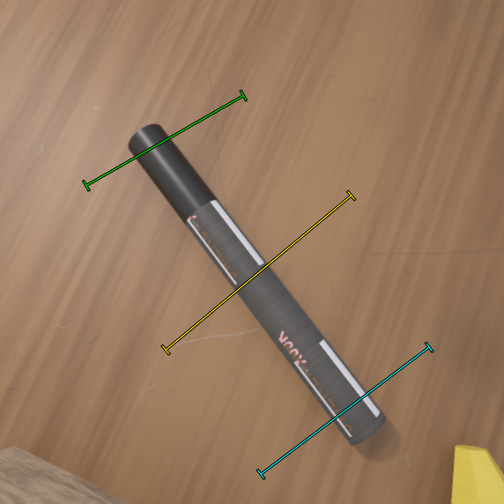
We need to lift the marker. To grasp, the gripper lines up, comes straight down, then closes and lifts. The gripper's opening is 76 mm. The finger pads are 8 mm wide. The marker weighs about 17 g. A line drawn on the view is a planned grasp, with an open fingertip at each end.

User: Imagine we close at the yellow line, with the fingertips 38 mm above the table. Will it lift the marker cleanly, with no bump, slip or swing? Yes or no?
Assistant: No
